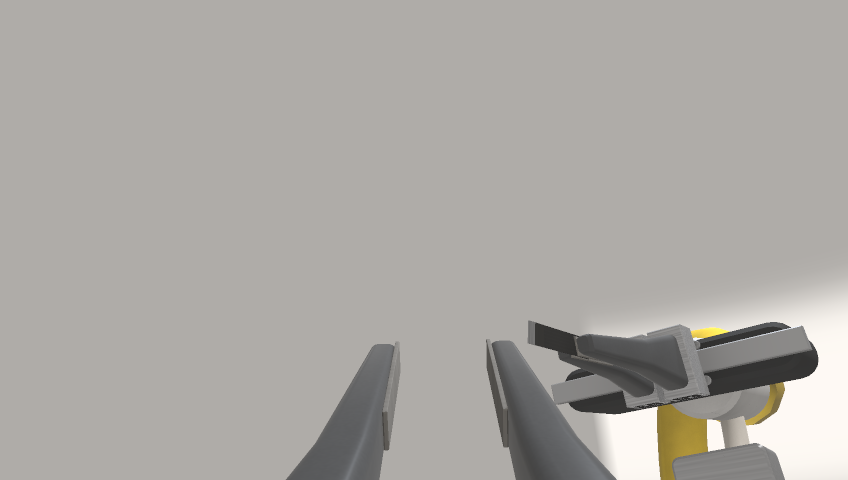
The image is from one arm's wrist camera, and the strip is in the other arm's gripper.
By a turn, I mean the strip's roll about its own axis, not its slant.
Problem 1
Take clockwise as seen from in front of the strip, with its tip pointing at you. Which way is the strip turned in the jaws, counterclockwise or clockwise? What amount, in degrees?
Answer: Clockwise, 12°
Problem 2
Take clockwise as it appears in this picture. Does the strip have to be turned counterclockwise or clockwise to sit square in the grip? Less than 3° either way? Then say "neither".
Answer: Counterclockwise
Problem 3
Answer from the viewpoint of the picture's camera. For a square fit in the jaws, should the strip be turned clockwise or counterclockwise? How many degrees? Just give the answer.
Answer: Counterclockwise, 12°
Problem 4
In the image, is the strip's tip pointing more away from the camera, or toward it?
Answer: Toward
